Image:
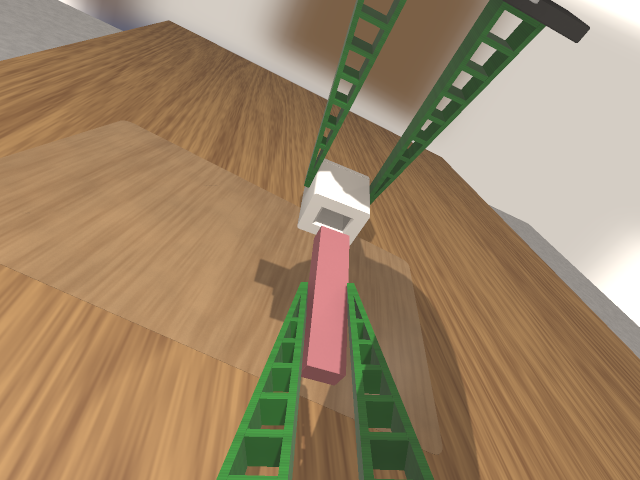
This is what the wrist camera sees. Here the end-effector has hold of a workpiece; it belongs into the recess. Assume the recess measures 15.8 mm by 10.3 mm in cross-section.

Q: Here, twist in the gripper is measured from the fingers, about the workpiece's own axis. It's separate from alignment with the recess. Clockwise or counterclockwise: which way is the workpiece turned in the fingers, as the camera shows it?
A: clockwise
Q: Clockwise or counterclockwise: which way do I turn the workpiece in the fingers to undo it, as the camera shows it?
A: counterclockwise
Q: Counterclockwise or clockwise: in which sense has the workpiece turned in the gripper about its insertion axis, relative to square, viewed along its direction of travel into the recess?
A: Clockwise
